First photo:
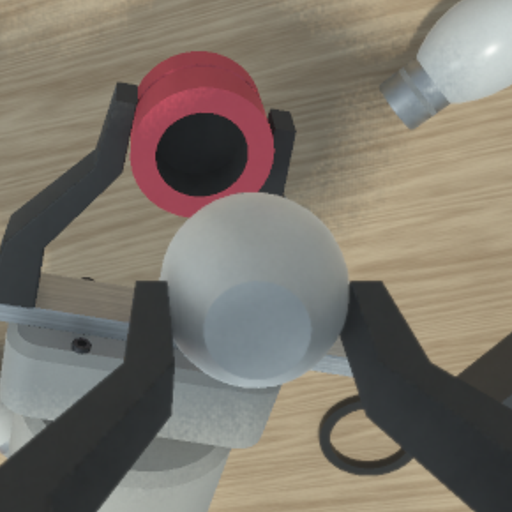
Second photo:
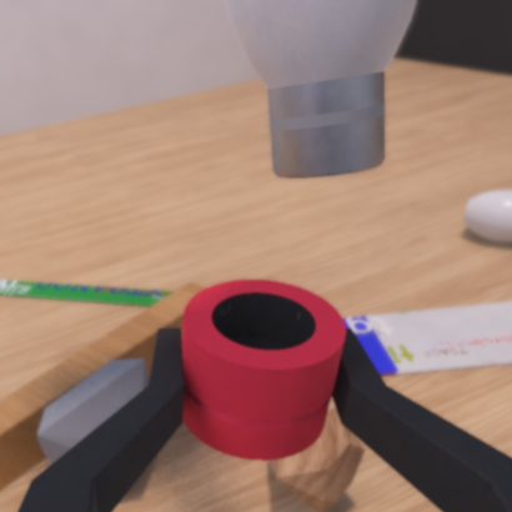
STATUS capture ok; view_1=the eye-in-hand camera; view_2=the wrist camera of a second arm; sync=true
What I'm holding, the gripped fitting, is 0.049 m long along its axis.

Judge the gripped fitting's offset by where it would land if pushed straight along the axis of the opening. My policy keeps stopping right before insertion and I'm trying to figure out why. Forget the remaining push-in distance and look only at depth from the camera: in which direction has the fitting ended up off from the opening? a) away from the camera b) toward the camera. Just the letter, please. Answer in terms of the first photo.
a
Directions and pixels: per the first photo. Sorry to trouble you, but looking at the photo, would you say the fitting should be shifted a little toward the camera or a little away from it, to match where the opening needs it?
toward
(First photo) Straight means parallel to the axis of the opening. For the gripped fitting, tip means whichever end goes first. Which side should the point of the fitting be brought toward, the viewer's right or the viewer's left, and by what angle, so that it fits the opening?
The viewer's left, 2.1°
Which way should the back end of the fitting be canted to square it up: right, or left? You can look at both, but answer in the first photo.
It should be canted right.
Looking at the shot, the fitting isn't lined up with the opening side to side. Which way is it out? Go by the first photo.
Right
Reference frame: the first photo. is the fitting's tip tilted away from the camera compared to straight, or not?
yes
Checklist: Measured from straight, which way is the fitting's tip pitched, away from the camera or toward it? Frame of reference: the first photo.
The tip is pitched 16.5° away from the camera.
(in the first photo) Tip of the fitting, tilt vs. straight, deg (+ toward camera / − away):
-16.5°
